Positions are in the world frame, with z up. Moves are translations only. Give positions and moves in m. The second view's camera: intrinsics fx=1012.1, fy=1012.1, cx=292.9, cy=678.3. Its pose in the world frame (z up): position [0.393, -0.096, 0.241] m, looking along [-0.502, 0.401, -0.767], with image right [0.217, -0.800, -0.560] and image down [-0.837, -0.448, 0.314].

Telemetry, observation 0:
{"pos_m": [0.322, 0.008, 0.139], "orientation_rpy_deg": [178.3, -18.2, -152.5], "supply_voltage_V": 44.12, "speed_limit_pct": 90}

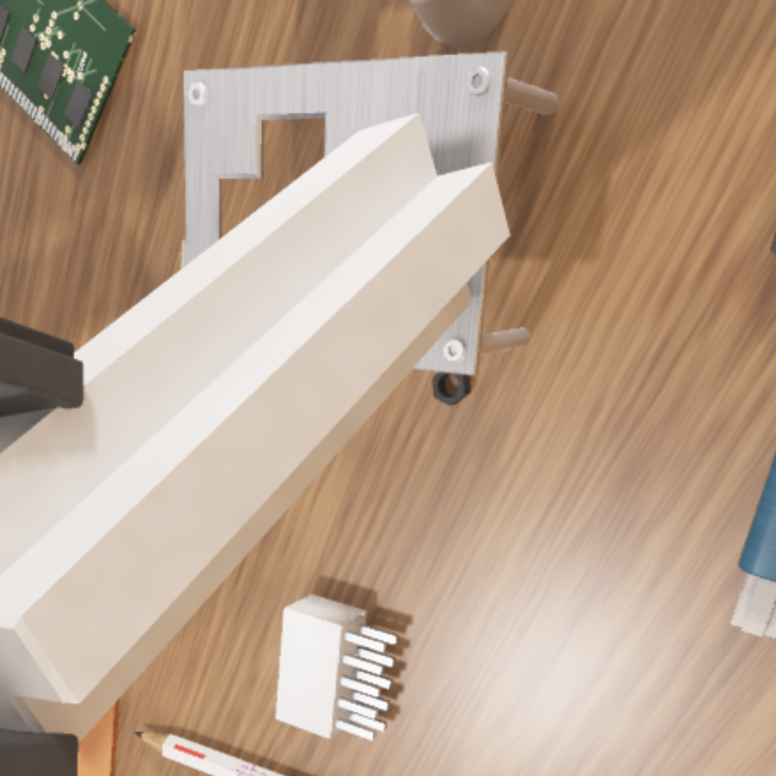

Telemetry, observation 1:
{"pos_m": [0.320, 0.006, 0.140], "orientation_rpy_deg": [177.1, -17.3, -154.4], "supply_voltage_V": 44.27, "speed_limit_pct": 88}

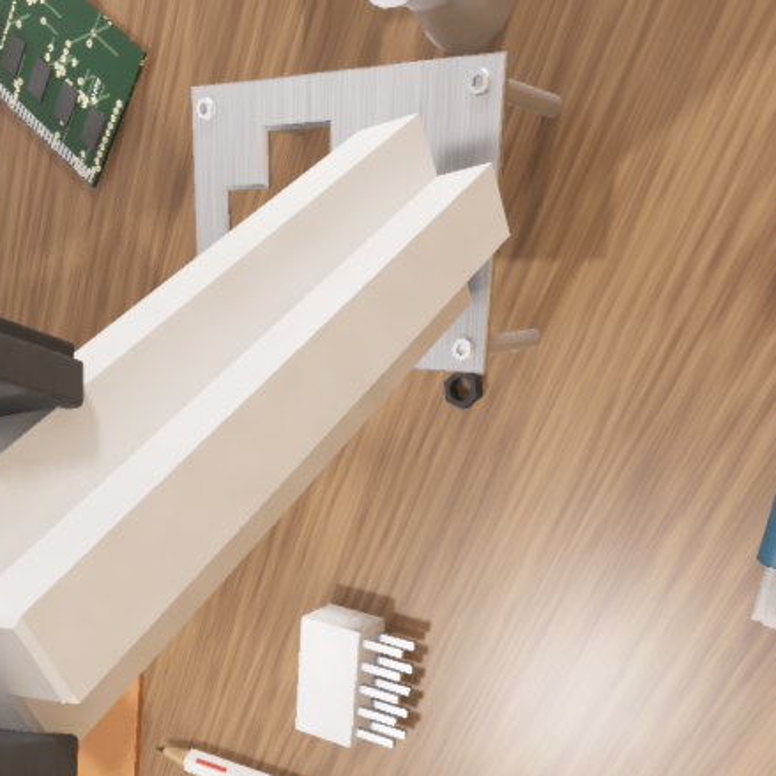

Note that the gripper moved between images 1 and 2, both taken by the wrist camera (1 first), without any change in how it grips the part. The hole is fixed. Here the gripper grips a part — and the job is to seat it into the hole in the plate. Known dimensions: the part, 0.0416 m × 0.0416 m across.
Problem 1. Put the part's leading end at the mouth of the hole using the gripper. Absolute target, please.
[0.308, 0.045, 0.129]

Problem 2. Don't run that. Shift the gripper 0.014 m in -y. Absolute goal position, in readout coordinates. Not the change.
[0.320, -0.008, 0.140]
